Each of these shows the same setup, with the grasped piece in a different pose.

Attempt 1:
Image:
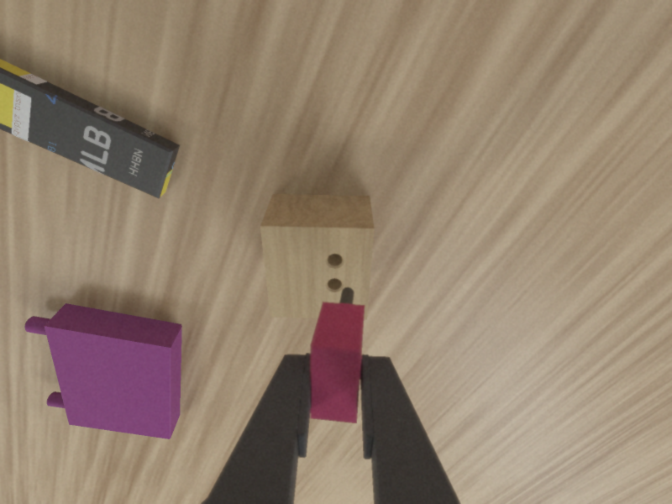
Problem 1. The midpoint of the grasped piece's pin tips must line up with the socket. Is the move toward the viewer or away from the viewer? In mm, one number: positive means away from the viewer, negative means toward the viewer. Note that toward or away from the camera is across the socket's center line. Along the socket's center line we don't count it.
-4.3

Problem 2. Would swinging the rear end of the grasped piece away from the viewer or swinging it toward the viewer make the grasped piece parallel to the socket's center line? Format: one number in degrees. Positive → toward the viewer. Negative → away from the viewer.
-11
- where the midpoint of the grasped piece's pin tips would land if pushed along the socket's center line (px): (347, 286)

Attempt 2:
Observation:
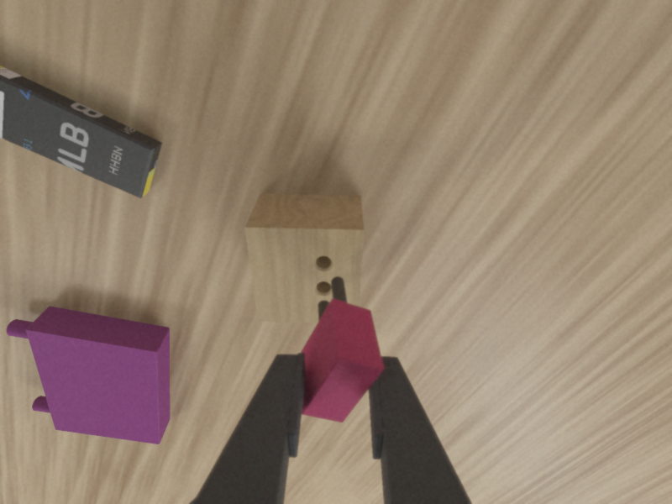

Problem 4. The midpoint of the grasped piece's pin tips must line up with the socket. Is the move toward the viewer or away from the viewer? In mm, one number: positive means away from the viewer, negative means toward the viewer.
-1.8
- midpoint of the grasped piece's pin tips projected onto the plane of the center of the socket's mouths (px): (331, 282)

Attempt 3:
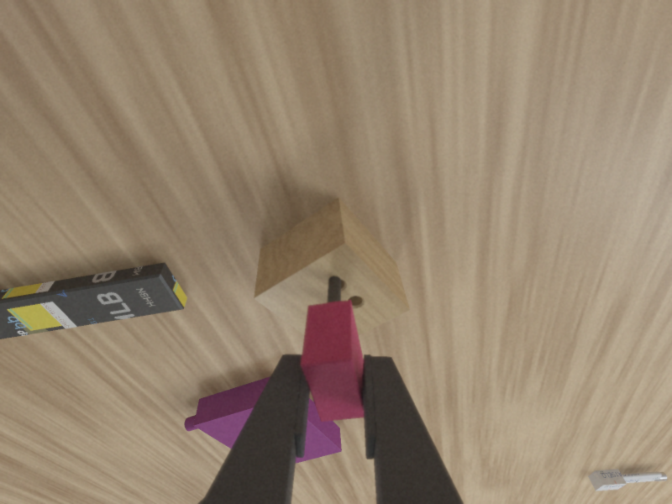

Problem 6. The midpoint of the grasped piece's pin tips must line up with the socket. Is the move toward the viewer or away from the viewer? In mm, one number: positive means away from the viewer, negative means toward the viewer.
1.7

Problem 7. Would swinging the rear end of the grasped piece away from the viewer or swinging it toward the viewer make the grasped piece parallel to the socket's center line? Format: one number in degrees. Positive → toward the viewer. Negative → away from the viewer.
-8
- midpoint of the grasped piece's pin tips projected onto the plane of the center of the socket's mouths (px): (337, 290)

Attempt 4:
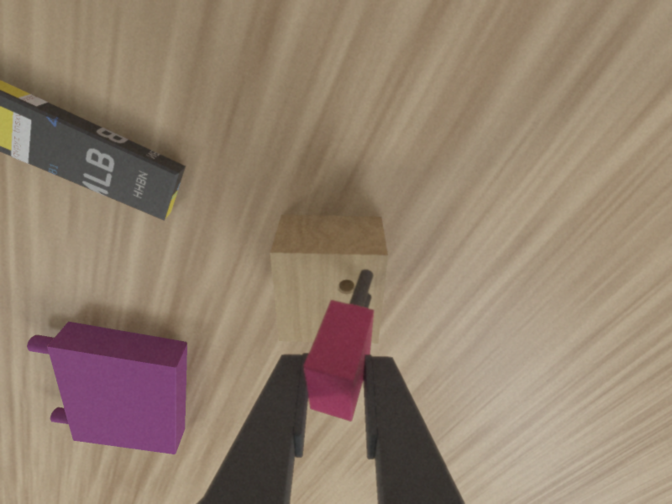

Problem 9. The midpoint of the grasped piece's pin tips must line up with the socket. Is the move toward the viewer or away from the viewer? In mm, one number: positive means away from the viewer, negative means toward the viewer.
7.0

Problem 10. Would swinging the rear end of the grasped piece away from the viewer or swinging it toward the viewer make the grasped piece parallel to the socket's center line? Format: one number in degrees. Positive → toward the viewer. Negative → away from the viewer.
9
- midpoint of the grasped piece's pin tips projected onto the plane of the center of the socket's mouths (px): (365, 276)

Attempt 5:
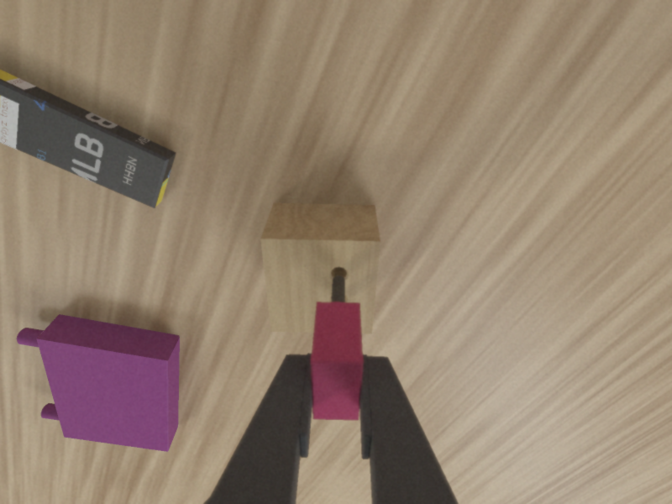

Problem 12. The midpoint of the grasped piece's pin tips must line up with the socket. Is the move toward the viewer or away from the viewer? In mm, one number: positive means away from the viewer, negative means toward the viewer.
0.0

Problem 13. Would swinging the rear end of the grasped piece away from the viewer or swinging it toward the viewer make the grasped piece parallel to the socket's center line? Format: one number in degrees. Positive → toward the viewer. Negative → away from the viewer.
0
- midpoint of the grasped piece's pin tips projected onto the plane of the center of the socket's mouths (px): (338, 287)
